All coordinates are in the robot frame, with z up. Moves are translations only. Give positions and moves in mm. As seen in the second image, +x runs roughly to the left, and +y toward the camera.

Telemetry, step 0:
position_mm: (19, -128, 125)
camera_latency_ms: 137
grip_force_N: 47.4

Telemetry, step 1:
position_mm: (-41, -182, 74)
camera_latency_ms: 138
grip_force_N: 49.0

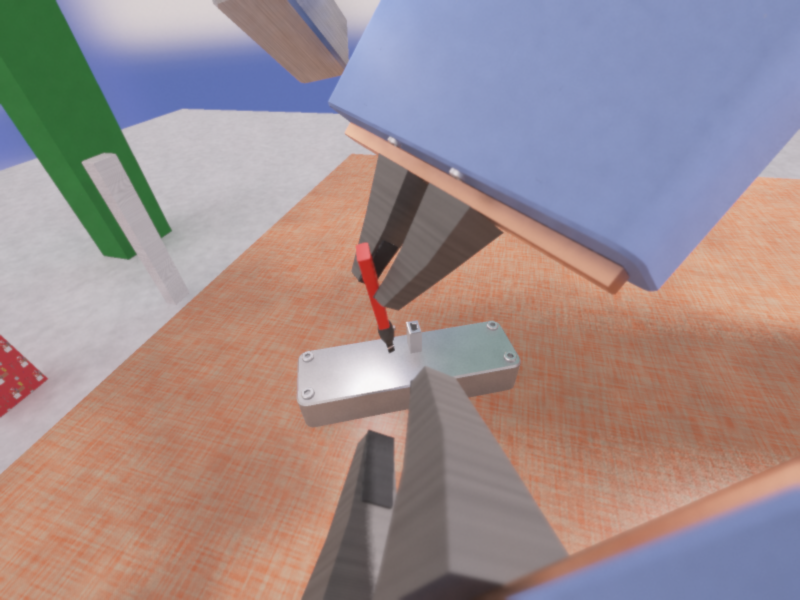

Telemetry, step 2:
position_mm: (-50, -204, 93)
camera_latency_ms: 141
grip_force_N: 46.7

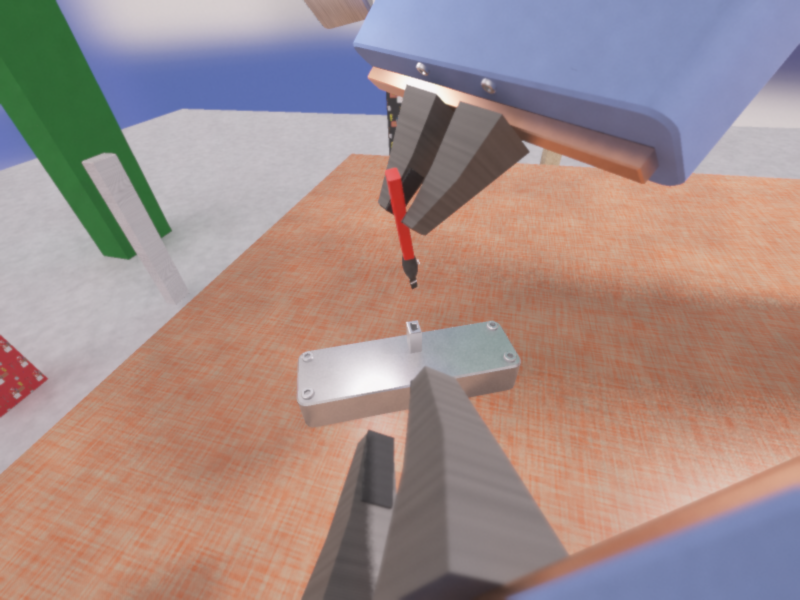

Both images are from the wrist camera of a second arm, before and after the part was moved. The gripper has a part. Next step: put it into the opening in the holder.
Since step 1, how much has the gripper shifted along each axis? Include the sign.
(-9, -22, 19)
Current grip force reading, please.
46.7 N
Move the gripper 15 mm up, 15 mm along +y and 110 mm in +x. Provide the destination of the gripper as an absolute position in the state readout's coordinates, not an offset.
(60, -189, 108)
